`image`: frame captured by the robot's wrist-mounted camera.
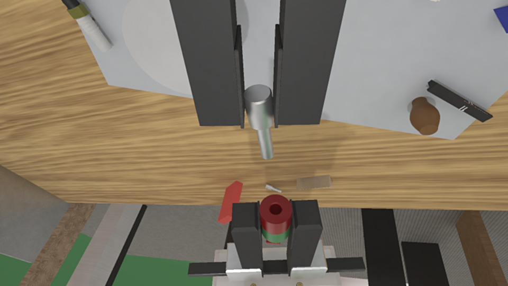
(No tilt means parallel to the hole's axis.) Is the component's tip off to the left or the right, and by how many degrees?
The right, 5°

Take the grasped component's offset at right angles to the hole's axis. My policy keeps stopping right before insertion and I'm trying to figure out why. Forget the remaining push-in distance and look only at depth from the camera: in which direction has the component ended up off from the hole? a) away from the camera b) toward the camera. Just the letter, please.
a

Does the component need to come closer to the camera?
Yes.

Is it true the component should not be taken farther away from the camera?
Yes

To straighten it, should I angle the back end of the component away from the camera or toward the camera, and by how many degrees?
Away from the camera, 3 degrees

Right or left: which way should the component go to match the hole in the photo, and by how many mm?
Right, 3.3 mm
